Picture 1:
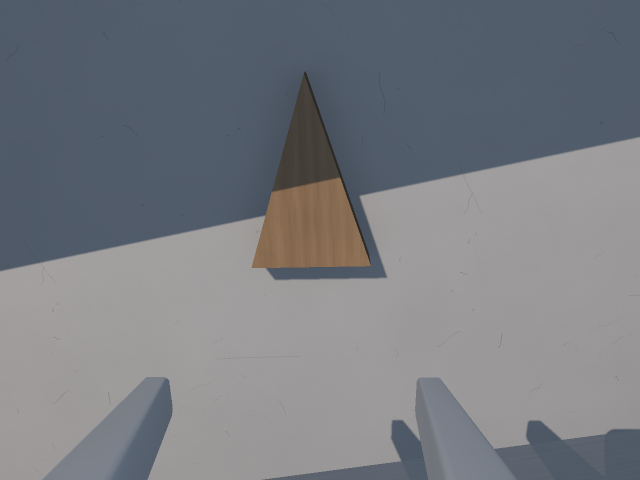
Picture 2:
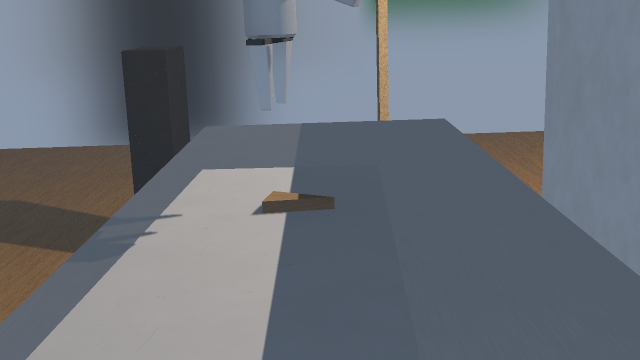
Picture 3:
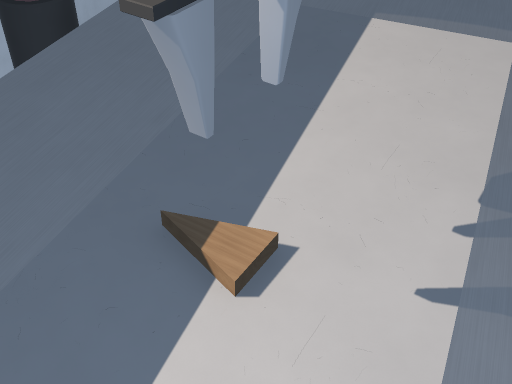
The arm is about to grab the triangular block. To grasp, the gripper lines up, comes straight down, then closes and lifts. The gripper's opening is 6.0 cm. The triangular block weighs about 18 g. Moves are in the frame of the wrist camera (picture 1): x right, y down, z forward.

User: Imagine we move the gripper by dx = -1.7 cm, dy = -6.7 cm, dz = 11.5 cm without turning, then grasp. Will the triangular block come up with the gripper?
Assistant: No.
